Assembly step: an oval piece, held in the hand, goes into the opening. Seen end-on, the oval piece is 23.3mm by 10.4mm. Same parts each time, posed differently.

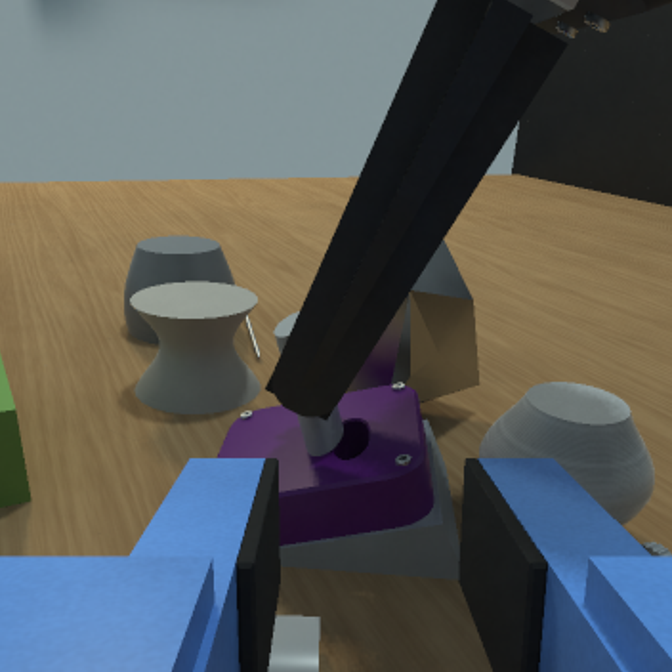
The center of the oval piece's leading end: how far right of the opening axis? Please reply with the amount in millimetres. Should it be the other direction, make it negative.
-7
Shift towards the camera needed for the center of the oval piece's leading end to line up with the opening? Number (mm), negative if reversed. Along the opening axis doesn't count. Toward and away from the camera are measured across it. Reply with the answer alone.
+3
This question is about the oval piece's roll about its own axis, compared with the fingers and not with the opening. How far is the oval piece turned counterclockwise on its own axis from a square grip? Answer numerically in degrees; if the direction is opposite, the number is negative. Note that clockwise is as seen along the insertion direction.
0
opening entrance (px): [350, 437]
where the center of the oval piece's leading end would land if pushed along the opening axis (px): [325, 439]

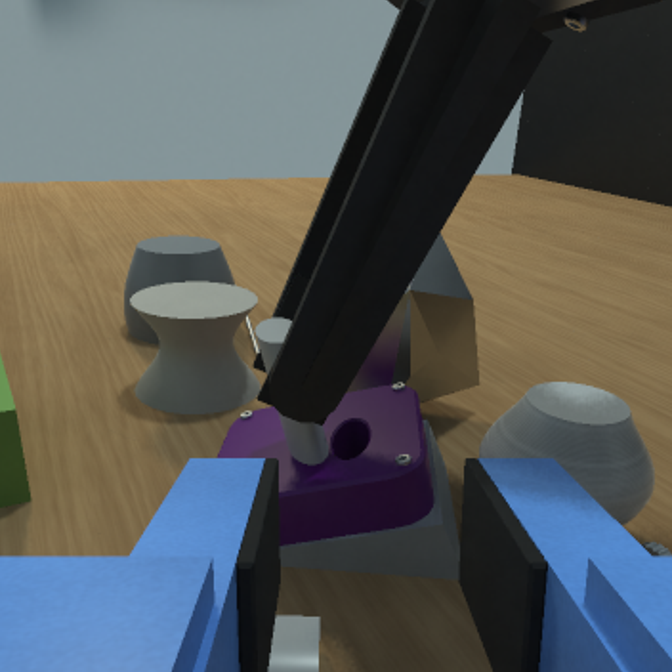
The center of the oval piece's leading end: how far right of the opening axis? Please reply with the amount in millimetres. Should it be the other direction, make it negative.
-12
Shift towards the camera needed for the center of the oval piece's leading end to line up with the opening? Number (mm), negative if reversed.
-3
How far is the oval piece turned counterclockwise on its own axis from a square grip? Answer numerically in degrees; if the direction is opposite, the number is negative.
+8
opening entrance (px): [350, 437]
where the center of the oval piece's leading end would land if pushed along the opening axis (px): [309, 452]

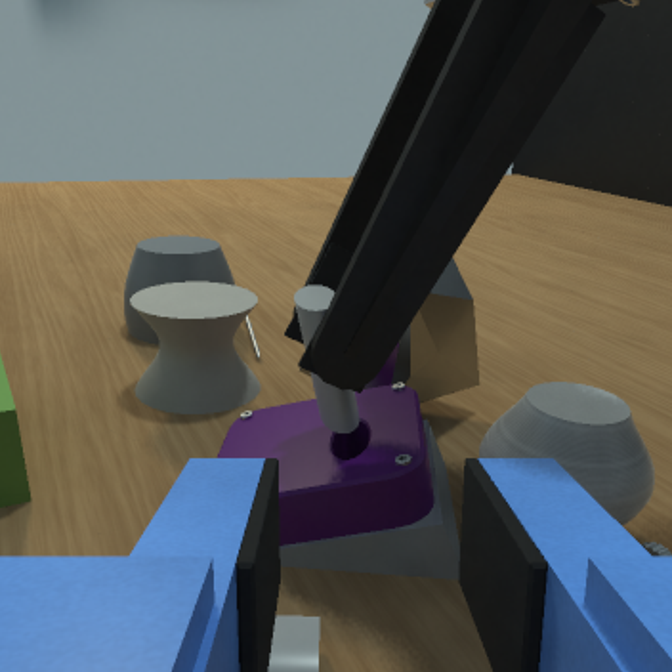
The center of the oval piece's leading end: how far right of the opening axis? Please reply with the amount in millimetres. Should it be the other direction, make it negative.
-2
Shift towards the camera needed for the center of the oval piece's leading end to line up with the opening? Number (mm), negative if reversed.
+1
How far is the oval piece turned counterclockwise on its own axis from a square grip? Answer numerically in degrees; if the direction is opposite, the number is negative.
0
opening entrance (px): [350, 437]
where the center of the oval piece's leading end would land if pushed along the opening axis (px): [344, 437]
